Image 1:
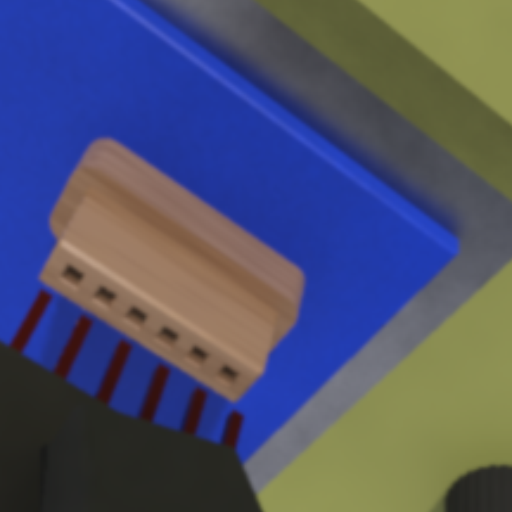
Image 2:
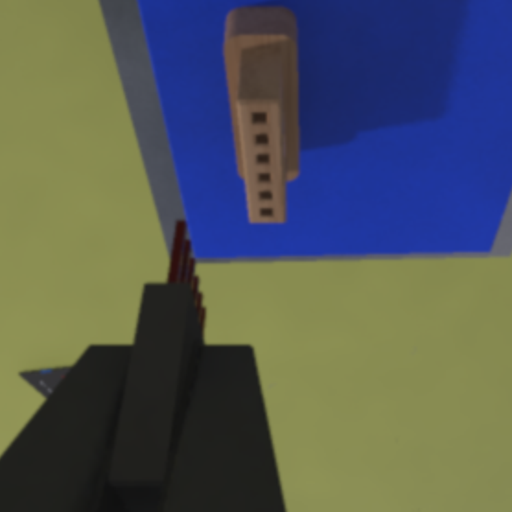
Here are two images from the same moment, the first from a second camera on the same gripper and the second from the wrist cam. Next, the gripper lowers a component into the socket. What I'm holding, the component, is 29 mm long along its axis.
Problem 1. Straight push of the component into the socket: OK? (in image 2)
No. Shift the component 8.0 mm to the right and 2.5 mm nearer to the camera. Then guide it straight in.

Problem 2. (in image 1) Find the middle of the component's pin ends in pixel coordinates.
(143, 358)

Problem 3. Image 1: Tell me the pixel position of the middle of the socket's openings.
(151, 328)

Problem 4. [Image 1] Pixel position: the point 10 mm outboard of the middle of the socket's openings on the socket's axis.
(125, 393)

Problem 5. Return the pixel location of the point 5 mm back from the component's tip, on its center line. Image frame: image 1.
(127, 398)

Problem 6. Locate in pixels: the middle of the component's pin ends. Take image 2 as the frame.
(192, 269)

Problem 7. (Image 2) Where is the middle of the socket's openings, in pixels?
(264, 169)

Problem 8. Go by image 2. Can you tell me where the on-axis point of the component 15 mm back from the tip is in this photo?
(177, 387)

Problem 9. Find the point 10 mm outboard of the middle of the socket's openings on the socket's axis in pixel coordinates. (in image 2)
(262, 229)

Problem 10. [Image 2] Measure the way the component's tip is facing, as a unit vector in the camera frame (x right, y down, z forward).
[0.00, -0.78, 0.62]

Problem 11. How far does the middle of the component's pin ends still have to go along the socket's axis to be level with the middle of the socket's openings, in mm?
14.7 mm

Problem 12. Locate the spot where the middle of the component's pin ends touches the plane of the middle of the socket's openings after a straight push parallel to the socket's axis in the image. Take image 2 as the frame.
(201, 178)

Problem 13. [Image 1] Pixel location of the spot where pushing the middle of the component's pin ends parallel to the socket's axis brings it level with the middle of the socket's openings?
(183, 257)

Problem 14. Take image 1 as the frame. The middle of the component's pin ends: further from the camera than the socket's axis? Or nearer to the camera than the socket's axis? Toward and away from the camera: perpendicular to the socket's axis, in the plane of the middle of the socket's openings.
Nearer

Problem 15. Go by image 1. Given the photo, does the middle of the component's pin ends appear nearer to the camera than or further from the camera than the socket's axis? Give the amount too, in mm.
8.3 mm nearer
